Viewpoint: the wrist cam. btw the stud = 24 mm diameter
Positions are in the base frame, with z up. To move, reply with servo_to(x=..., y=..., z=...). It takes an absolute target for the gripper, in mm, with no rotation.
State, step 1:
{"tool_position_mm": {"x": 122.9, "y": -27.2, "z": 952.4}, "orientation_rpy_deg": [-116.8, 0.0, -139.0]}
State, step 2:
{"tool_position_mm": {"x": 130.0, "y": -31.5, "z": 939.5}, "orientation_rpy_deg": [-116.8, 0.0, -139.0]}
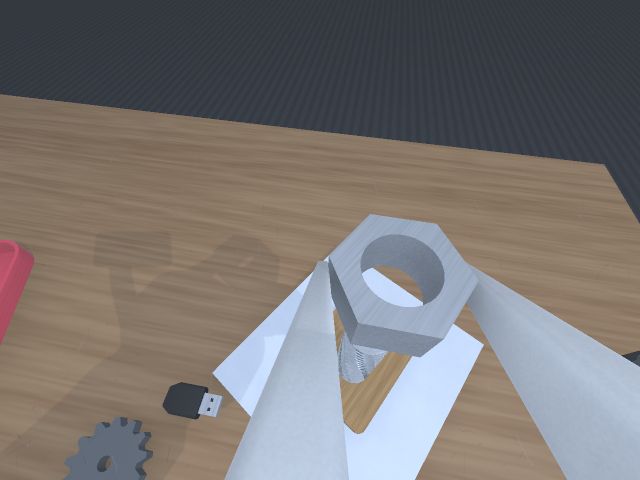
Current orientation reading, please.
[-116.8, 0.0, -139.0]
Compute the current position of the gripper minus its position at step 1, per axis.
{"x": 7.1, "y": -4.3, "z": -12.9}
